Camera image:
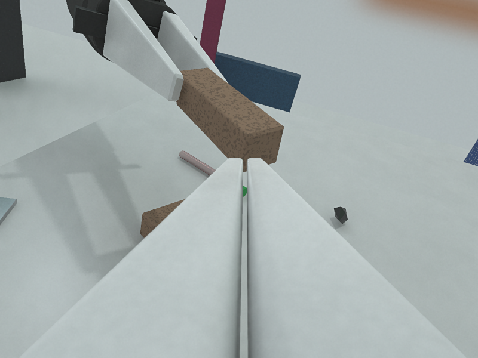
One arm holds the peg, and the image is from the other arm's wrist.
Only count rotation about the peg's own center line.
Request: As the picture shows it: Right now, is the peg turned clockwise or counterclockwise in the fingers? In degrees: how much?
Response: counterclockwise, 15.5°
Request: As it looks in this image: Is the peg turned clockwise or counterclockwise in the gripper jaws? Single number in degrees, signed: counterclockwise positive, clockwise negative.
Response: 15.5
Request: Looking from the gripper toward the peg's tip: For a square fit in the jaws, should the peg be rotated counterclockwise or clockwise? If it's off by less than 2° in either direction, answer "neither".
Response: counterclockwise
